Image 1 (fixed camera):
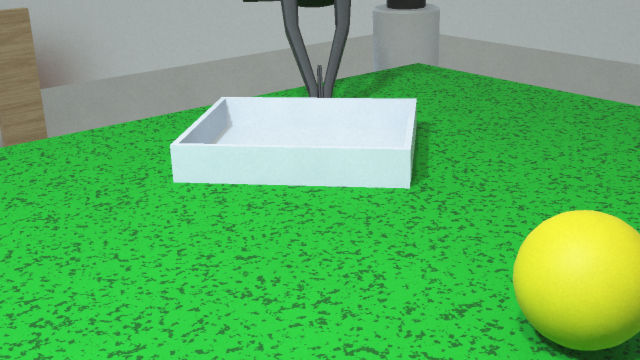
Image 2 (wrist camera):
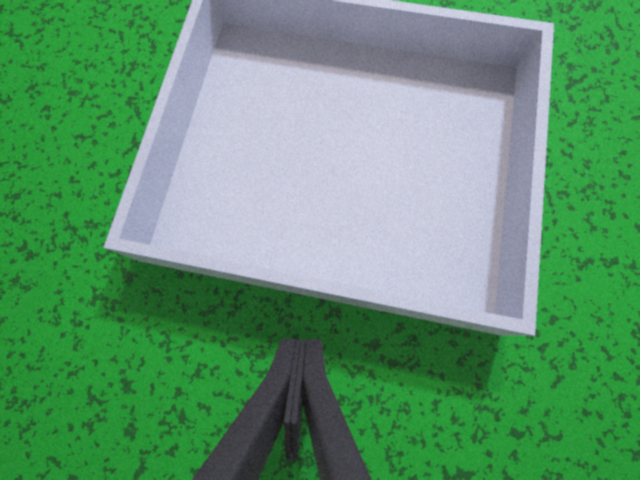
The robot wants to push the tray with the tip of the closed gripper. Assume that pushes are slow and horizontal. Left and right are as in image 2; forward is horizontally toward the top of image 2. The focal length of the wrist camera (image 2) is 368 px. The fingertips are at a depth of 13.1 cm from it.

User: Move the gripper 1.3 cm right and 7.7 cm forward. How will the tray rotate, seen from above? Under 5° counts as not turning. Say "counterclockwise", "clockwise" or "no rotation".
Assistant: no rotation
